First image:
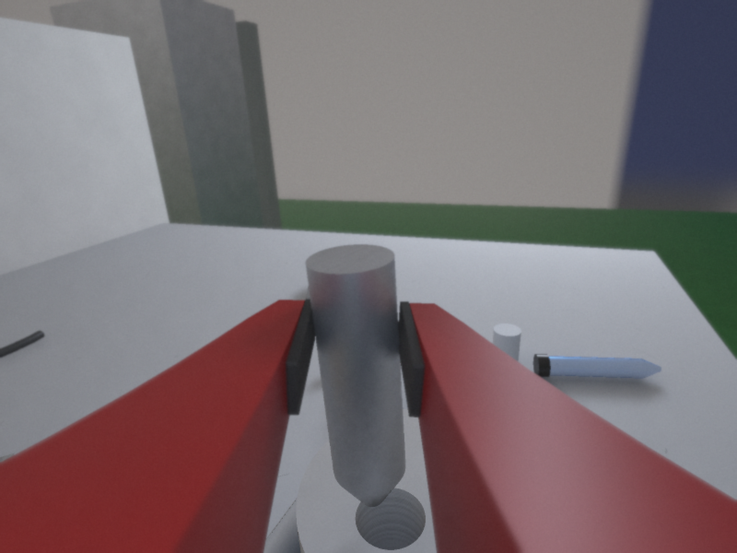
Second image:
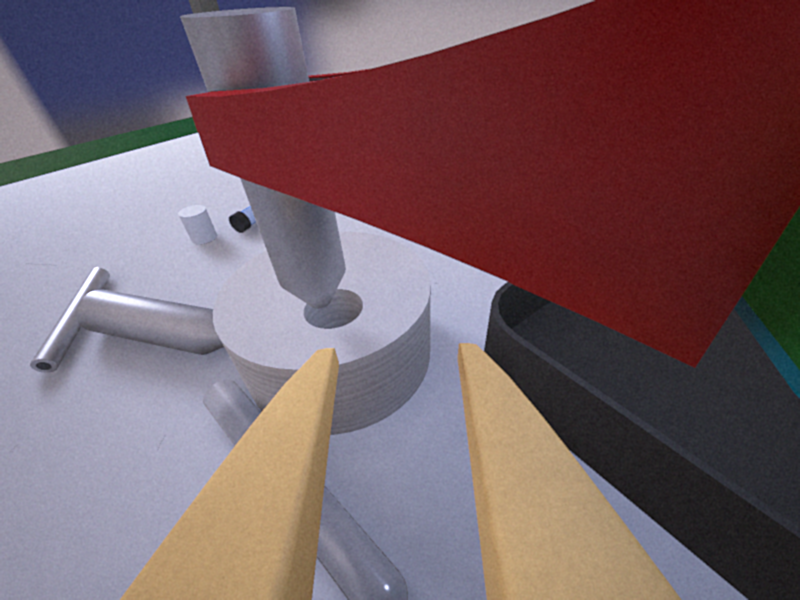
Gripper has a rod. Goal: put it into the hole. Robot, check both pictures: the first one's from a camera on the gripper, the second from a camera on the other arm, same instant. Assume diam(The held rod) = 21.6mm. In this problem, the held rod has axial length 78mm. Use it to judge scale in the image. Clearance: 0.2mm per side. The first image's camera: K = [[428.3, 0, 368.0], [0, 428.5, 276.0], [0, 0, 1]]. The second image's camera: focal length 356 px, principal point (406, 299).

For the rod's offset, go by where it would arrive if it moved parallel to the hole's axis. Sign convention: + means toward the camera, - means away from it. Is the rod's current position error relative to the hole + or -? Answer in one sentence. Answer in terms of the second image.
The error is +.
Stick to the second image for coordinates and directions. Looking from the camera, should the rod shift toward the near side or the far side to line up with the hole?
Far side
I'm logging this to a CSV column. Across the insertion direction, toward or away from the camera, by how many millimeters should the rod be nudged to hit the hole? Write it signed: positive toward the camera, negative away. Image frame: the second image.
-4
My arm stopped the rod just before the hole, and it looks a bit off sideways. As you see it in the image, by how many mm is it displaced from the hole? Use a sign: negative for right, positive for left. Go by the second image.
+4 mm
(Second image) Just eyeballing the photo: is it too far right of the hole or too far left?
It's too far left.
